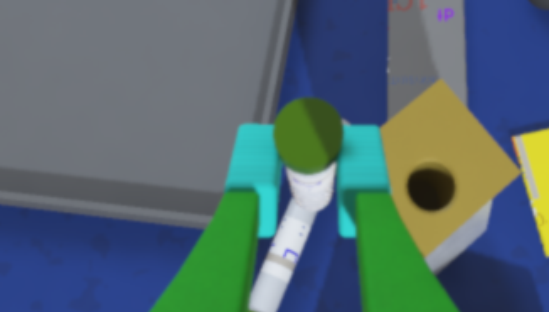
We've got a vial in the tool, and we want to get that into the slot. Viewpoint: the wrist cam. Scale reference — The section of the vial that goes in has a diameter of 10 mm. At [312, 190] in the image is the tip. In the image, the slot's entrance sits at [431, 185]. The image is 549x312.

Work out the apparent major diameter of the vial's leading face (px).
37 px
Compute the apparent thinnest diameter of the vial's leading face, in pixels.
36 px
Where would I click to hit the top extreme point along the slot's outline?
[430, 160]
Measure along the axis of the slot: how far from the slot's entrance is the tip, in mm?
Can't tell exactly when looking along the axis: roughly 0 to 15 mm. A look from the side would help.
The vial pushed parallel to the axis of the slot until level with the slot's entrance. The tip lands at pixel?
[312, 193]
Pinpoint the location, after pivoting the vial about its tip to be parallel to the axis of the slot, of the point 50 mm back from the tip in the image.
[310, 158]
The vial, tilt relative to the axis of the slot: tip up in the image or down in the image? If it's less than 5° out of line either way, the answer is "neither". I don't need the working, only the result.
neither
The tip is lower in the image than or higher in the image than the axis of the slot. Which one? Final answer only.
lower
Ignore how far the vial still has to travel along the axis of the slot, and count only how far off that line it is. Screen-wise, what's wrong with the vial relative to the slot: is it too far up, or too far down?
It's too far down on the screen.
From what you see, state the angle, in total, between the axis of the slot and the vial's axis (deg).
0°
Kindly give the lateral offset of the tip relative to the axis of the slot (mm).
30.7 mm
